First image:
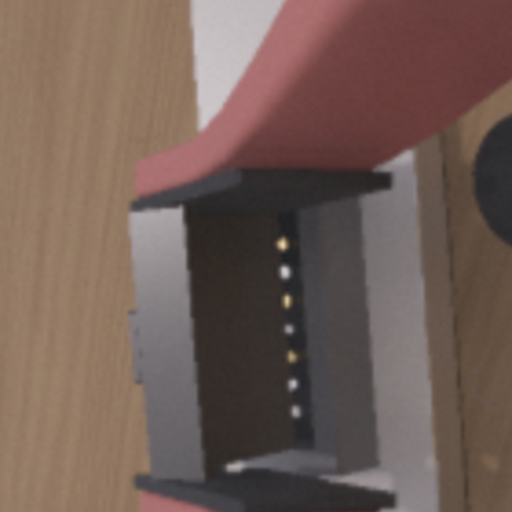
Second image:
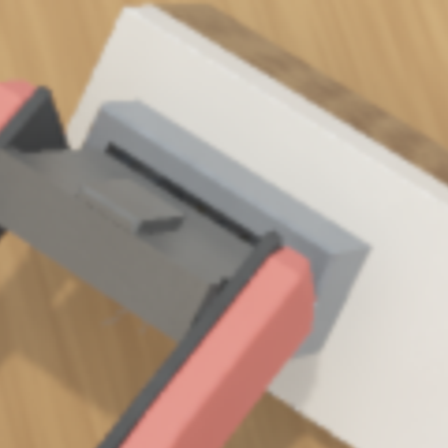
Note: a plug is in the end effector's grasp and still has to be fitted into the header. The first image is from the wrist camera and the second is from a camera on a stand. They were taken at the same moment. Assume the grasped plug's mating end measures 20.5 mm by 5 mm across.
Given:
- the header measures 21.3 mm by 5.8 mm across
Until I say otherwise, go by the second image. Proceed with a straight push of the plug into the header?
Yes. It's lined up and straight, so push it straight in.
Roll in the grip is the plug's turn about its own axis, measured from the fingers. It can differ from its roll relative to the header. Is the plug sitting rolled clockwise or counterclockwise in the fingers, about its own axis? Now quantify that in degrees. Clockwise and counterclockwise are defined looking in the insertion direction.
counterclockwise, 1 deg
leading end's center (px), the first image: [265, 331]
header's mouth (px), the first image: [278, 329]
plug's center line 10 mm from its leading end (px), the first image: [196, 341]
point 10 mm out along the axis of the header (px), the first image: [212, 339]
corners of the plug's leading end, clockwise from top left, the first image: [233, 216], [280, 212], [298, 448], [251, 448]
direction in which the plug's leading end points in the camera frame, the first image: [0.51, -0.15, 0.85]
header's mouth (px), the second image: [191, 230]
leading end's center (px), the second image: [179, 231]
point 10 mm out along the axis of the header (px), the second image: [129, 240]
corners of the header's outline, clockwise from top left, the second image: [109, 140], [302, 263], [274, 322], [82, 198]
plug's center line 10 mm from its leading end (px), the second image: [116, 241]
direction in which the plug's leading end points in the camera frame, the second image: [0.33, -0.03, 0.94]
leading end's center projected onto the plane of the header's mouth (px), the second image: [191, 229]
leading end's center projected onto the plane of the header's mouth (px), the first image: [278, 330]
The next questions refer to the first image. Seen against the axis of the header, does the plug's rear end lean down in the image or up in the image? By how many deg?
0 deg
